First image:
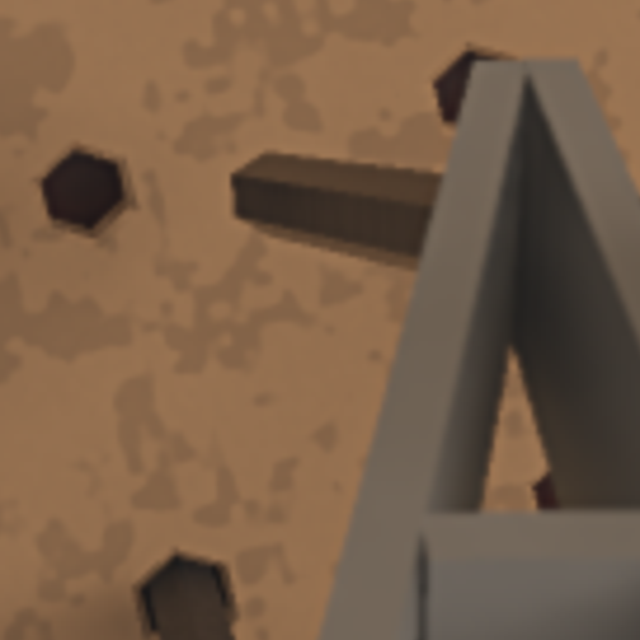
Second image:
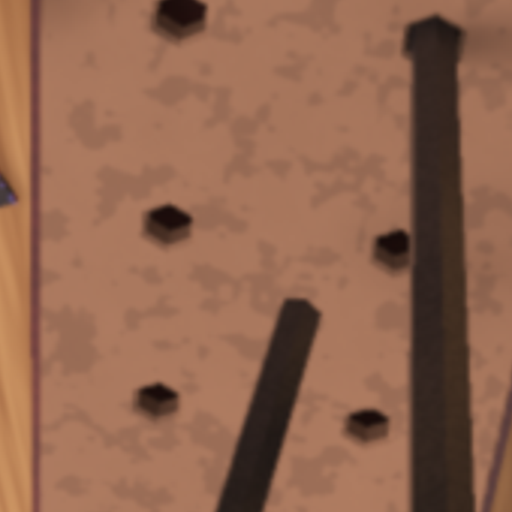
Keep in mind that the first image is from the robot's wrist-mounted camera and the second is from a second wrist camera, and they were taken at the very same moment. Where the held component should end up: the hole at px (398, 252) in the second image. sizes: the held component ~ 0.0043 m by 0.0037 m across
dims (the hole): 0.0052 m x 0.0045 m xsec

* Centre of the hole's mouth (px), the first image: [85, 196]
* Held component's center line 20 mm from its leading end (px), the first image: [376, 213]
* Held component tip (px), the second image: [300, 311]
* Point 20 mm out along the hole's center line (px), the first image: [115, 288]
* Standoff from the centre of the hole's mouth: 10.4 mm
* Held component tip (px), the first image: [266, 193]

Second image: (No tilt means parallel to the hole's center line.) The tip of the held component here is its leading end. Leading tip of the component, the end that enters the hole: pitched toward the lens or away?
Toward the lens

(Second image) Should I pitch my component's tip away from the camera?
Yes.

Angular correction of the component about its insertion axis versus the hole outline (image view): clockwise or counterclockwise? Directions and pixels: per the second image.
counterclockwise

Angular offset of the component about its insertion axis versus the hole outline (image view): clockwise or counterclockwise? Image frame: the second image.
clockwise
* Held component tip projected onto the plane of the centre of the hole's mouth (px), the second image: [306, 244]

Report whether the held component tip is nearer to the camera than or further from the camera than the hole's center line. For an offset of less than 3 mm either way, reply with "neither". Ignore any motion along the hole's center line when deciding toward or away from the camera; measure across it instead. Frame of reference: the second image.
neither
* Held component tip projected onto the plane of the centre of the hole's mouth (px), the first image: [240, 152]
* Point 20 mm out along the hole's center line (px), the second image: [396, 389]
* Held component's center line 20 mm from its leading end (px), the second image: [249, 477]

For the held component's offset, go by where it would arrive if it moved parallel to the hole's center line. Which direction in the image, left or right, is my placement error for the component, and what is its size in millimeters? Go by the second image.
Left, 8.9 mm

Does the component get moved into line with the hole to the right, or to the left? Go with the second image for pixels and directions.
right
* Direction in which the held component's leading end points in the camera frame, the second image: [0.28, -0.68, 0.68]

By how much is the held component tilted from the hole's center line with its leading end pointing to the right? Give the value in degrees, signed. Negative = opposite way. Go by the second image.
9

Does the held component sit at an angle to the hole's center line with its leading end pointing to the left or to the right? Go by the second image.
Right
